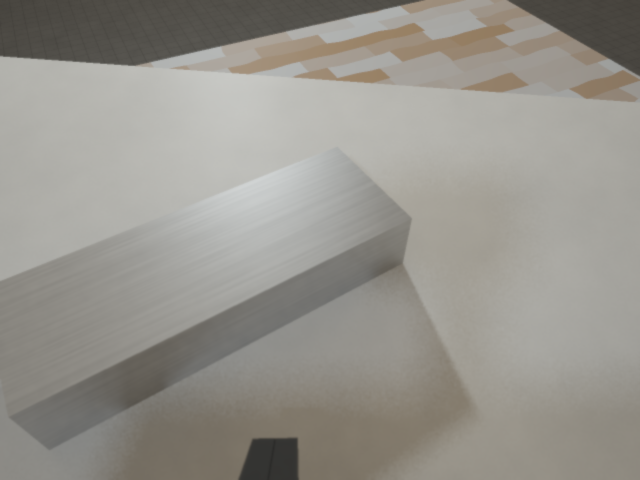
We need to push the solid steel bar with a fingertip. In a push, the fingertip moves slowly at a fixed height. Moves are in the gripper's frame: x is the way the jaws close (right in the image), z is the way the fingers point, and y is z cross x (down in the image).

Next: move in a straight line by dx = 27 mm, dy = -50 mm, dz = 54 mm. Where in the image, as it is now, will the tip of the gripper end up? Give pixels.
(365, 233)

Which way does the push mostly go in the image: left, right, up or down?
up

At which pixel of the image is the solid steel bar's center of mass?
(216, 274)

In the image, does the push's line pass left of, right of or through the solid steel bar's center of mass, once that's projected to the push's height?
Right of it

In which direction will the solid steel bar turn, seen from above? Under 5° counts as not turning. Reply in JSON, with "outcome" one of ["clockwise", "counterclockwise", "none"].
{"outcome": "counterclockwise"}
